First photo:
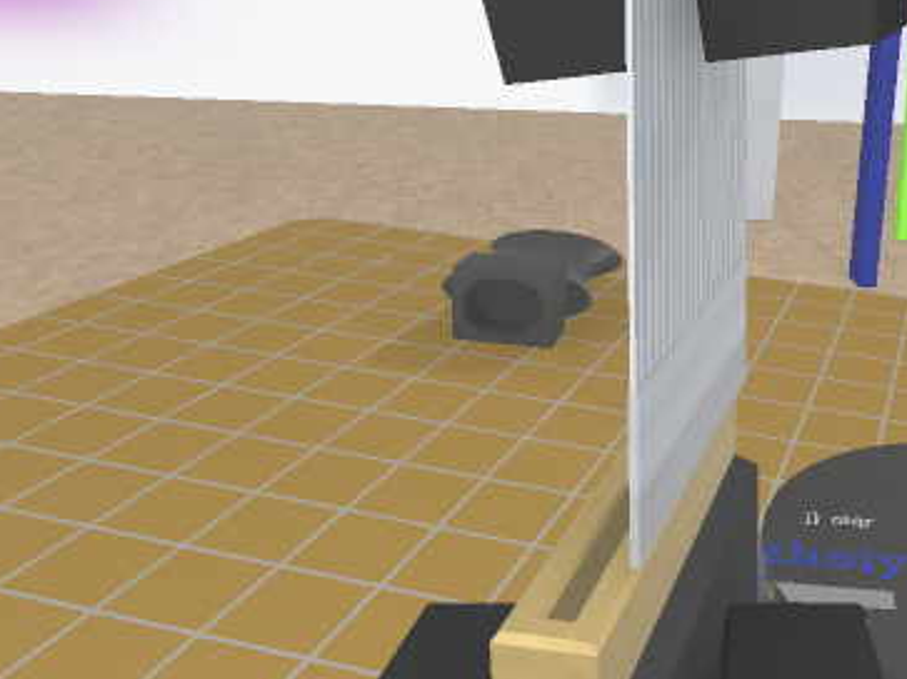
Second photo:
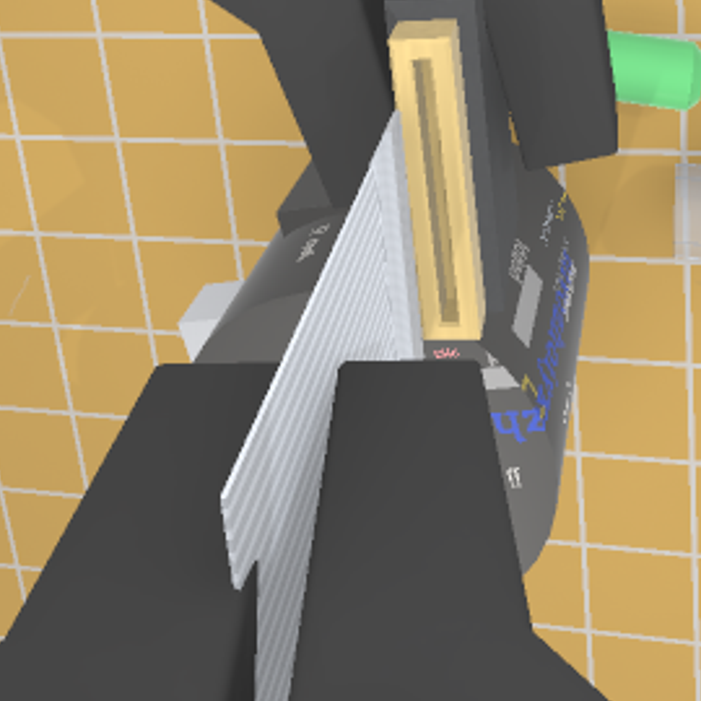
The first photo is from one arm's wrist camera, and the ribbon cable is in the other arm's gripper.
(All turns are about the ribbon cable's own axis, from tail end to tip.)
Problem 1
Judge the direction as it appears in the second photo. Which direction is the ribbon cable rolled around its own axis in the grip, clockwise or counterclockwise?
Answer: Counterclockwise
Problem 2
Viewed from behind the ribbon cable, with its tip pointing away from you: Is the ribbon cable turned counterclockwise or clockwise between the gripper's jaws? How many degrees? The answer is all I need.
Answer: 4 degrees counterclockwise
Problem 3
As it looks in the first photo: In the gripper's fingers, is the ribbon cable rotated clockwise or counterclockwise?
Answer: Counterclockwise
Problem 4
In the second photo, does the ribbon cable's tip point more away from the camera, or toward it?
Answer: Away
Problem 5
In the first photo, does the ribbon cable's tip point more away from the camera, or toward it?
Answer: Away
